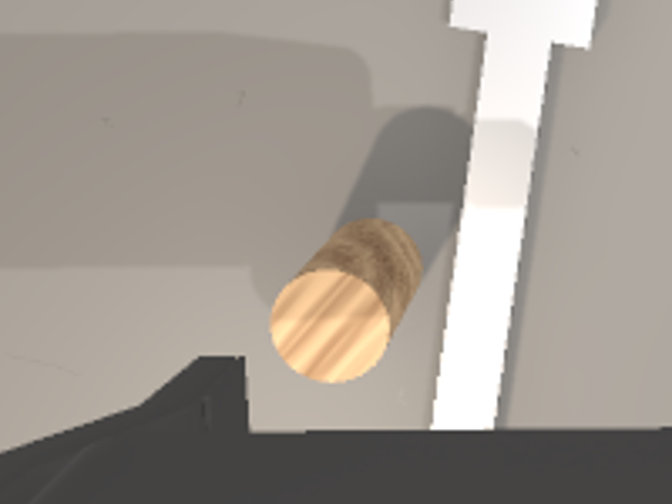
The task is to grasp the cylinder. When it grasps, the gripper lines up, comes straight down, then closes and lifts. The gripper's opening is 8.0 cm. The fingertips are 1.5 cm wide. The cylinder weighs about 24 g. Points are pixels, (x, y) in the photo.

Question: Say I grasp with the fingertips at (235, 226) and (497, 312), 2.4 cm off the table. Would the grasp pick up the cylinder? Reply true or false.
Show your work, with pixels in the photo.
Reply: Way in: clear.
The fingers overlap it by 2.5 cm from their tips.
Width at the pads: 3.1 cm
Once gripped, the pads press on it about 5° from head-on.
Weight: about 24 g
Center of mass: (352, 294), 1.0 cm horizontally from the middle of where it's gripped
The pads can hold that.
Answer: true
